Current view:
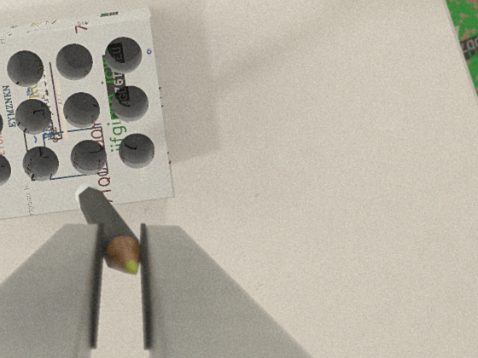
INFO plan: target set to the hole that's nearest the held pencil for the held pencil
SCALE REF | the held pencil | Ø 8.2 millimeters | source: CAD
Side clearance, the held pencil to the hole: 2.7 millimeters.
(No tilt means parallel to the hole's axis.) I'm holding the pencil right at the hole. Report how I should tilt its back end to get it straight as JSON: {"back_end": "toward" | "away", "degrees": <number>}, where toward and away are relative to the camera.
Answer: {"back_end": "away", "degrees": 11}
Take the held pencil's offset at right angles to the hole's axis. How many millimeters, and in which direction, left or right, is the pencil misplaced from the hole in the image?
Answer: 2.0 mm, right
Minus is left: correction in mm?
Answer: -2.0 mm
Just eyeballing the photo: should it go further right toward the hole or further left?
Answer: It should go further left.
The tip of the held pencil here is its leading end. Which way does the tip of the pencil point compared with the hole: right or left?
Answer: Left
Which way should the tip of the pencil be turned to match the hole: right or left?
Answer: Right
